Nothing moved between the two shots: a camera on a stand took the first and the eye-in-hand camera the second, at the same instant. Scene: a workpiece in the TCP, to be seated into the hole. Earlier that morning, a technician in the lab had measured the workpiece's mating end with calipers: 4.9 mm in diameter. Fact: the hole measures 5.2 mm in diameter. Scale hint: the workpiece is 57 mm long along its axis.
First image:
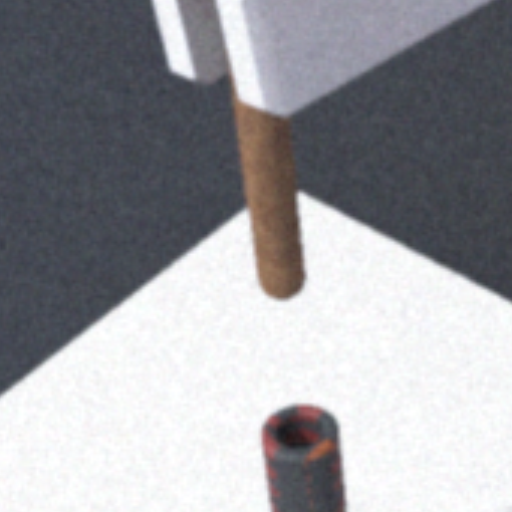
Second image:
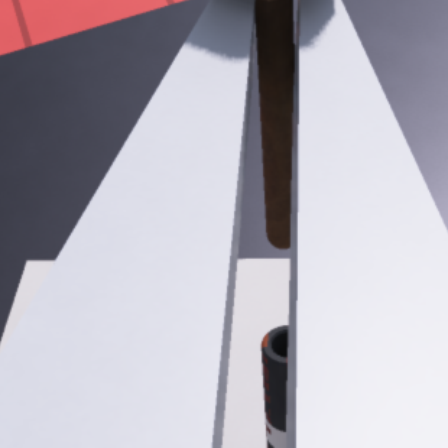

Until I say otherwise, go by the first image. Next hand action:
It's lined up and straight, so slide it straight in.
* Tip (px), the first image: (283, 294)
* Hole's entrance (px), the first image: (299, 429)
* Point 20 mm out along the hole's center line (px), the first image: (283, 292)
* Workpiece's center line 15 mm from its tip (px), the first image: (270, 179)
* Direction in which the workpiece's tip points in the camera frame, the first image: [-0.06, 0.69, 0.72]
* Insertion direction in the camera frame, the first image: [-0.06, 0.69, 0.72]
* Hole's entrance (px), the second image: (288, 343)
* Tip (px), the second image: (283, 244)
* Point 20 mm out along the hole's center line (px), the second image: (284, 244)
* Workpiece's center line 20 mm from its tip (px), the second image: (279, 132)
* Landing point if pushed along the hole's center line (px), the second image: (287, 343)
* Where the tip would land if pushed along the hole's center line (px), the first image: (299, 429)
